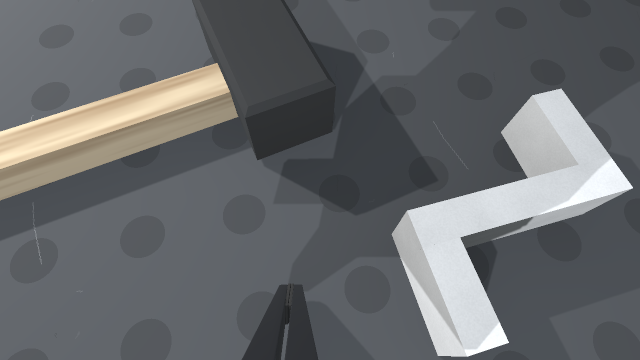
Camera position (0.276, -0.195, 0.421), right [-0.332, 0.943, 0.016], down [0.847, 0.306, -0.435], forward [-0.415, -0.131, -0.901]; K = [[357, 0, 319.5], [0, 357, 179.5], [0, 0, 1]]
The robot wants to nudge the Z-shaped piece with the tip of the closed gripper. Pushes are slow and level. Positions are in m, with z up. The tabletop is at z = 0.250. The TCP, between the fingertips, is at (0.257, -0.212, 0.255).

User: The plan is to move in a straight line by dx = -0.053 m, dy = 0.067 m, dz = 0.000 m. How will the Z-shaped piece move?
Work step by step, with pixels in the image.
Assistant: The push goes from (291, 291) to (460, 232).
In the image, it goes mostly right.
The center of mass is at (503, 212). Projected to the push's height, it's at (493, 220).
The push's line passes through the center of mass.
Pushing right, through the center of mass, slides it with almost no turn.
Answer: It slides along with almost no turn.

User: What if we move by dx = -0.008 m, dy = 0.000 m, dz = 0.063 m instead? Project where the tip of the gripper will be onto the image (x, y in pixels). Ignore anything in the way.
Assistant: (289, 232)
